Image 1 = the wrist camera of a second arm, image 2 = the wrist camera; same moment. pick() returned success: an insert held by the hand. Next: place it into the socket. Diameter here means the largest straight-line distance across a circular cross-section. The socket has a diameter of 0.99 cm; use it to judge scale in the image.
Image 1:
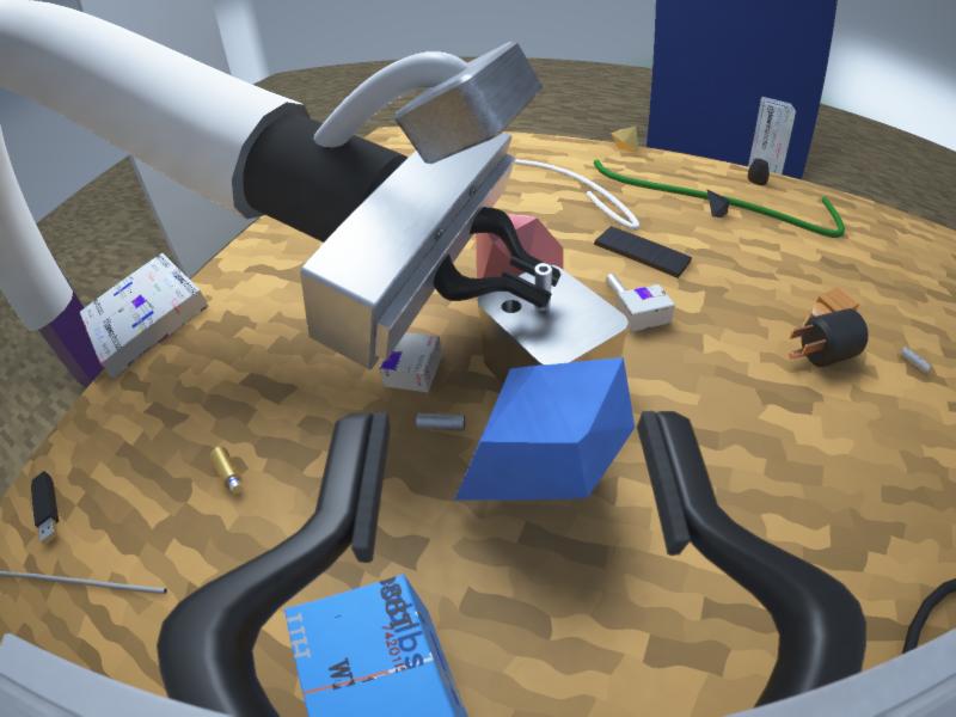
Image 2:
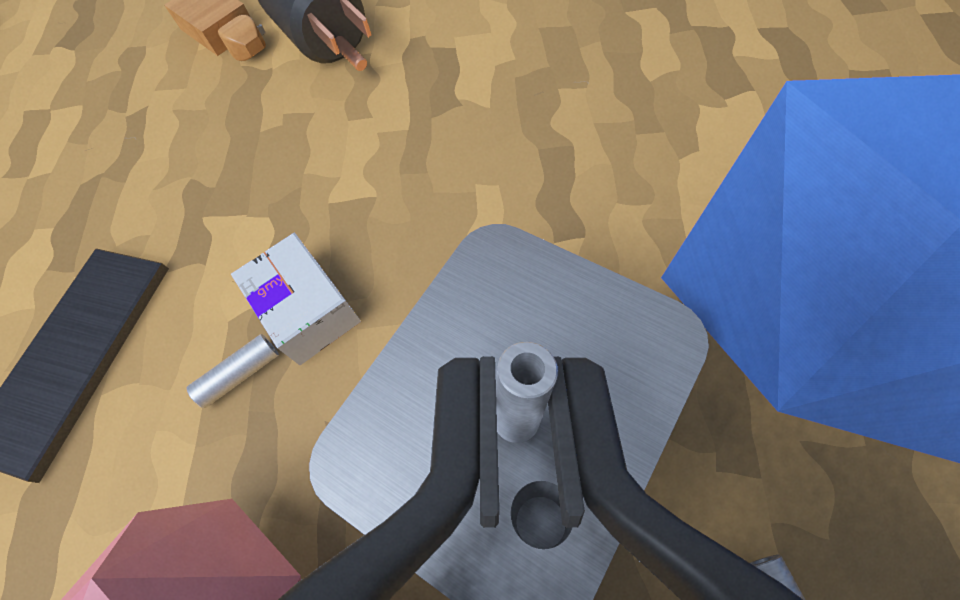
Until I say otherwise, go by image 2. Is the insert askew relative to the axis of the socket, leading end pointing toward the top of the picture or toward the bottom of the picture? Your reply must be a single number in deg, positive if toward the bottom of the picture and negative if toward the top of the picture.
3
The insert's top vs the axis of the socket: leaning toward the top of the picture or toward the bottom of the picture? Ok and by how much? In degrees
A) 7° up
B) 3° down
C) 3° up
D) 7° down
C
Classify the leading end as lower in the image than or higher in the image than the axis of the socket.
higher
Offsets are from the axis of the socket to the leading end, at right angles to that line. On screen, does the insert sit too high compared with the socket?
Yes
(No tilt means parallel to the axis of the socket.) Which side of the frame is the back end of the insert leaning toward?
Right
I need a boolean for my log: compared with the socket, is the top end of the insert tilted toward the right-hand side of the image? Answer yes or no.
yes
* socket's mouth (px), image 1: x=511, y=306
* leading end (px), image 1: x=542, y=304
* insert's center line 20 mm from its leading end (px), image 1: x=543, y=273
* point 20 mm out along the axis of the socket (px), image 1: x=509, y=272
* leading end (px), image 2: x=516, y=419
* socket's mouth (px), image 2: x=542, y=514
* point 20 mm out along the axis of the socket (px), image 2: x=543, y=503
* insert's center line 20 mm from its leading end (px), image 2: x=526, y=376
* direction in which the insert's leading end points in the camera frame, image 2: [0.00, 0.49, 0.87]
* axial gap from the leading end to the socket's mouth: 2 mm
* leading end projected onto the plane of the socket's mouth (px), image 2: x=516, y=422
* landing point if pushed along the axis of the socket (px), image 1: x=542, y=308
